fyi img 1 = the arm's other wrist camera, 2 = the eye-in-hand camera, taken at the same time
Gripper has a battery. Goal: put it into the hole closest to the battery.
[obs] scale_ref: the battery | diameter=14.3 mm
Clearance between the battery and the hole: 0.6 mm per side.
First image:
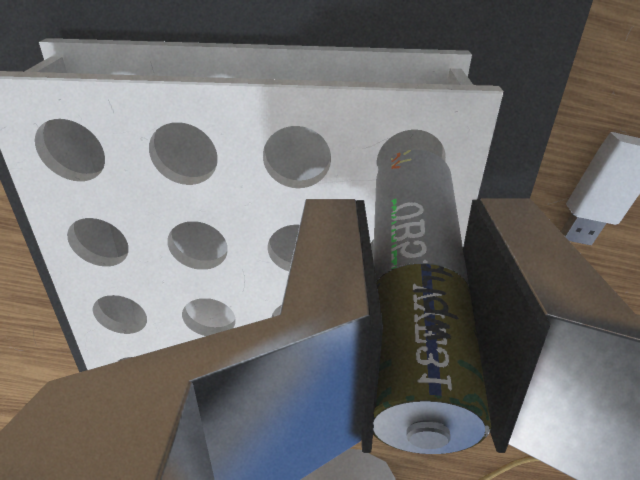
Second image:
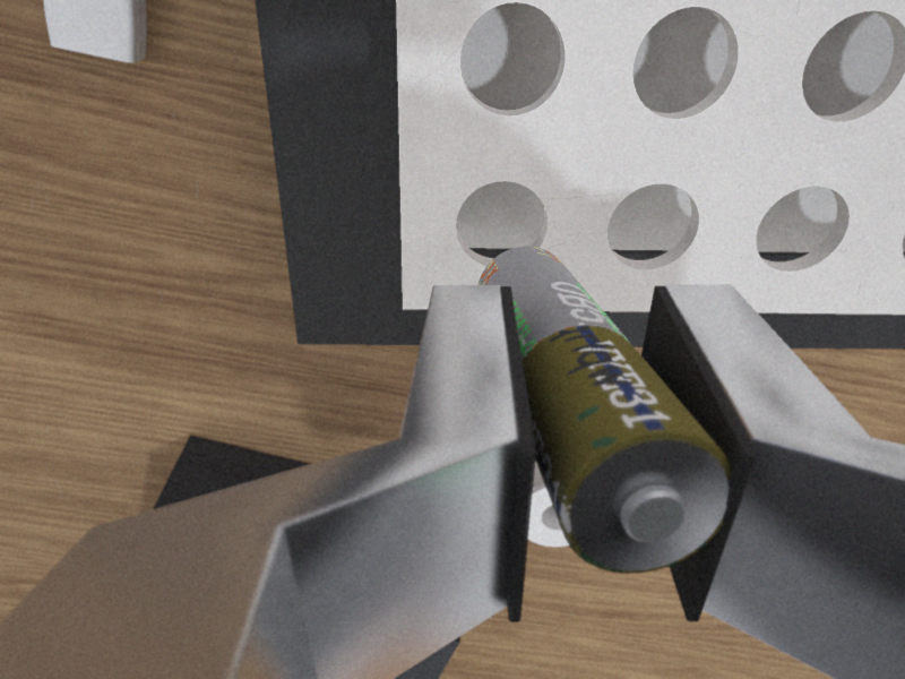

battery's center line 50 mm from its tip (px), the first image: (427, 429)
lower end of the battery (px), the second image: (523, 291)
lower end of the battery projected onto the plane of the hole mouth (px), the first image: (403, 145)
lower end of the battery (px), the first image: (413, 180)

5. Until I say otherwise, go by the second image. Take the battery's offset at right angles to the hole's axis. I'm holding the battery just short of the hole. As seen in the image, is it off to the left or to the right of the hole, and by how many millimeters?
To the right, 1 mm
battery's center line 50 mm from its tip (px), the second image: (649, 508)
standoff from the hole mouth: 16 mm
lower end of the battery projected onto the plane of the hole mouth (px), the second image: (512, 248)

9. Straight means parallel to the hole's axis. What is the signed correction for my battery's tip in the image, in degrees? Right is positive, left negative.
6°

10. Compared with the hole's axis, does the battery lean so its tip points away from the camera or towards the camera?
away

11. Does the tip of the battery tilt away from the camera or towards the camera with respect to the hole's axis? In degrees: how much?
away, 6 degrees

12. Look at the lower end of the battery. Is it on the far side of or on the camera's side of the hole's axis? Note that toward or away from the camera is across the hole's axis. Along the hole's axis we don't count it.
far side

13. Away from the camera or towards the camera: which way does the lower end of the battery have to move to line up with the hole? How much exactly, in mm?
towards, 4 mm
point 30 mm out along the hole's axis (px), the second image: (521, 313)
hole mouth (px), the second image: (501, 226)
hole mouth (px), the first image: (410, 161)
